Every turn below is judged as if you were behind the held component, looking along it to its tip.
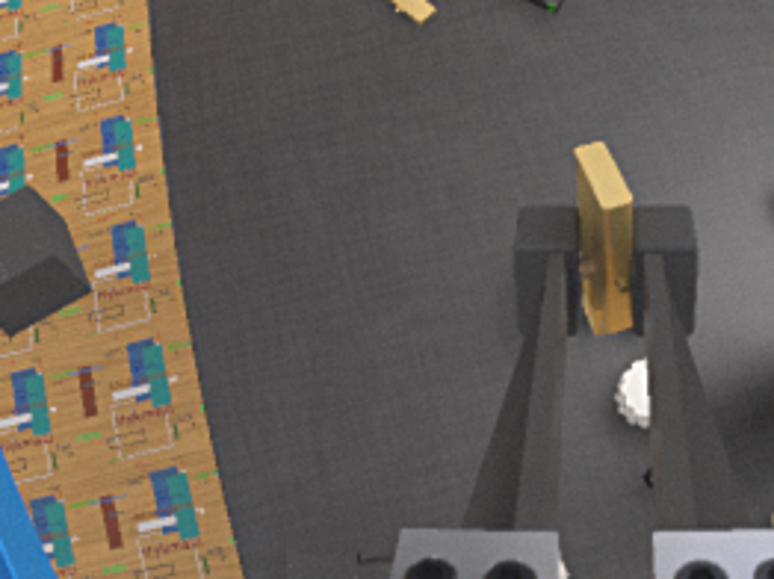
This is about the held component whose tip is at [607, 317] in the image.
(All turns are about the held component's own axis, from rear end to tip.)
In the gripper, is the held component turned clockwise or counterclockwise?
counterclockwise
